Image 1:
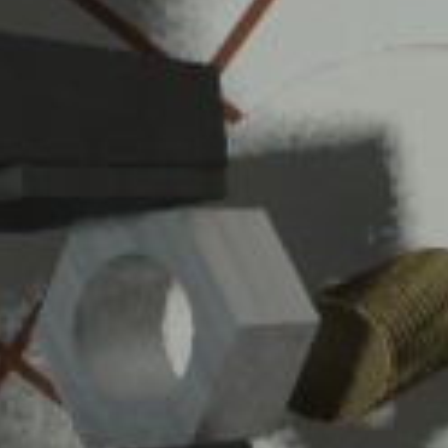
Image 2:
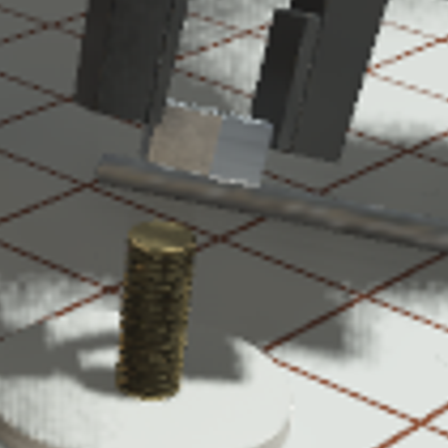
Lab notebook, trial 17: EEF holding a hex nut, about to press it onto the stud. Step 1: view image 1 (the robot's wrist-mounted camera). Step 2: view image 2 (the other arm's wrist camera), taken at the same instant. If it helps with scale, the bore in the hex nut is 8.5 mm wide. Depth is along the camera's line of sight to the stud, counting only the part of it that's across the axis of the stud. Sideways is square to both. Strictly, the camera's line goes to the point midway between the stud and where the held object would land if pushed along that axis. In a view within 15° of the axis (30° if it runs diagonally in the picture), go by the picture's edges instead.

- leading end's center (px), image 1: [220, 326]
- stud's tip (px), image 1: [325, 362]
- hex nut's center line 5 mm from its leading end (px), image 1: [156, 330]
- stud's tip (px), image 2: [162, 234]
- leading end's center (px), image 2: [197, 171]
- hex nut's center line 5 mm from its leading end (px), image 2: [208, 127]
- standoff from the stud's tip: 0.6 cm
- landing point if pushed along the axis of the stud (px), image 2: [192, 223]
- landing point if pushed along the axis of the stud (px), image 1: [266, 306]
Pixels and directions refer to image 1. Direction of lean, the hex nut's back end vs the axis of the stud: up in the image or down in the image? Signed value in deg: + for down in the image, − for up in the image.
-14.7
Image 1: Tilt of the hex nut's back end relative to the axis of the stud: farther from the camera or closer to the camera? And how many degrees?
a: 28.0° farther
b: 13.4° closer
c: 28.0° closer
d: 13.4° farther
d
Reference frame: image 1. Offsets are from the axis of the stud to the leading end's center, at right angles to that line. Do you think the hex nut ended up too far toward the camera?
No
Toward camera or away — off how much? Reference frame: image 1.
2 mm away from the camera.
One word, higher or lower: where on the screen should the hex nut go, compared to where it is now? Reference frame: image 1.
lower
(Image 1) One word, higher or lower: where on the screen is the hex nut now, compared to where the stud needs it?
higher
